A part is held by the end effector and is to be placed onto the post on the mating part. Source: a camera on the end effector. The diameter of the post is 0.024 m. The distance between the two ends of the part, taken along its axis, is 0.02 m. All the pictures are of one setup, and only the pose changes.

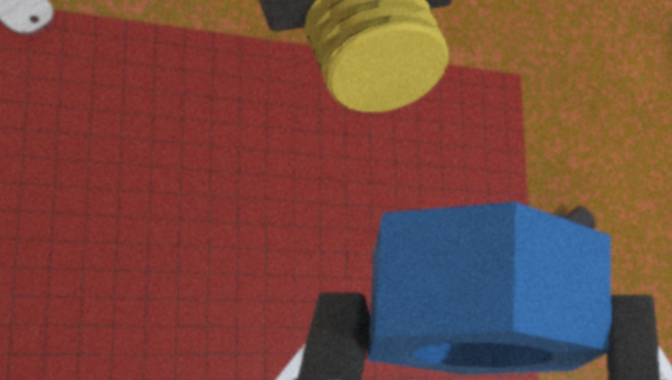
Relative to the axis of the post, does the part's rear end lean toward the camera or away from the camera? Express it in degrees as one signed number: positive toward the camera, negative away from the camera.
-5
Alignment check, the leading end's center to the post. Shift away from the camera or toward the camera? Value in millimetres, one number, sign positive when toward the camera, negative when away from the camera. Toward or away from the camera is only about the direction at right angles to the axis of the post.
7
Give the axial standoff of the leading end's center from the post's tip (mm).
36 mm

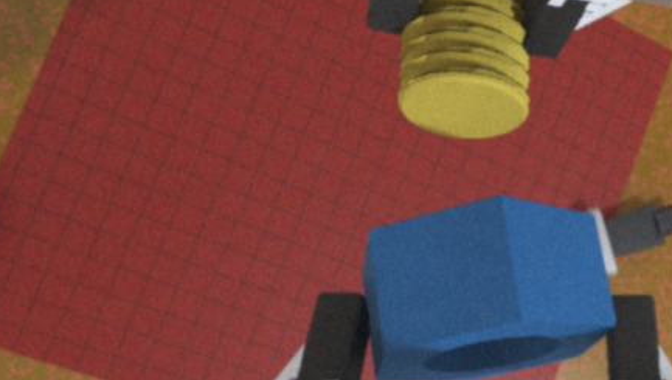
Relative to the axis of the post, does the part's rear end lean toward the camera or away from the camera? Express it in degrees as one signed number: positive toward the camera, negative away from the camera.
2
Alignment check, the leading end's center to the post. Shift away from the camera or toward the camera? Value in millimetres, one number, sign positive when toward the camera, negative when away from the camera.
5
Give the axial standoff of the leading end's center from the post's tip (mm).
23 mm

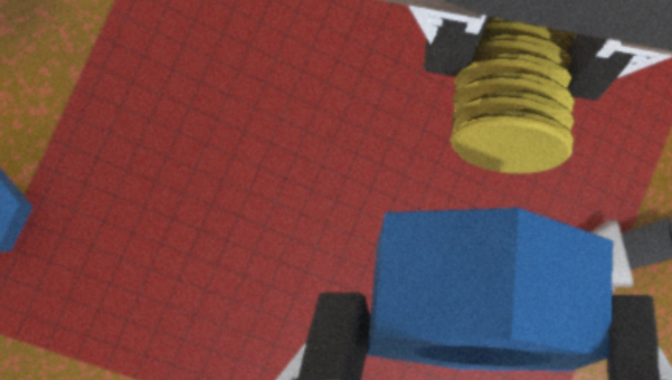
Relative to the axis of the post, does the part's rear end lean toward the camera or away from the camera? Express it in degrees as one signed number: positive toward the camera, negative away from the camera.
-2
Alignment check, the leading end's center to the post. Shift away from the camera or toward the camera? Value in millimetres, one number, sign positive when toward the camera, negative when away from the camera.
-6
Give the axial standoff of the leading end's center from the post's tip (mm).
21 mm
